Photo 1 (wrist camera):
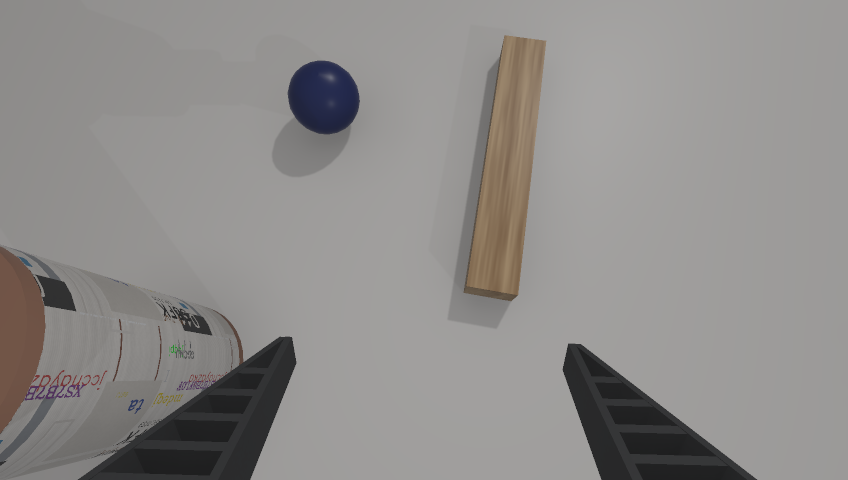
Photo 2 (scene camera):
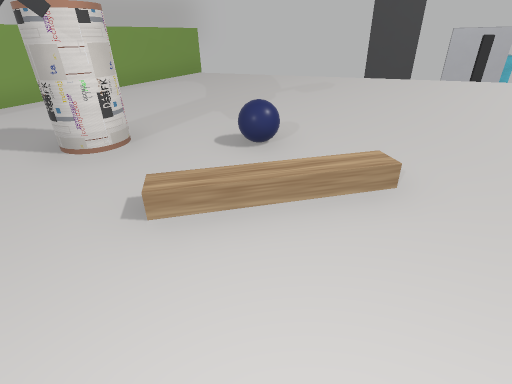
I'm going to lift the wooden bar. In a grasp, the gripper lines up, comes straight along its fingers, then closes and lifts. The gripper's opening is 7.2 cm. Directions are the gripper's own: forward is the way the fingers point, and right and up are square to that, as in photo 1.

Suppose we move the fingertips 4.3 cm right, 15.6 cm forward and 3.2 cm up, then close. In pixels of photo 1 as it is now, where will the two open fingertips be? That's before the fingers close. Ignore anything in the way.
(445, 121) and (571, 123)

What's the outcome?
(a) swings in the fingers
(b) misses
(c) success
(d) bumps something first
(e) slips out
b

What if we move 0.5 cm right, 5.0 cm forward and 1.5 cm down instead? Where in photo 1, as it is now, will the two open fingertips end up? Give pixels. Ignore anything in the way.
(350, 292) and (533, 296)

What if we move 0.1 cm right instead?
(297, 350) and (568, 356)
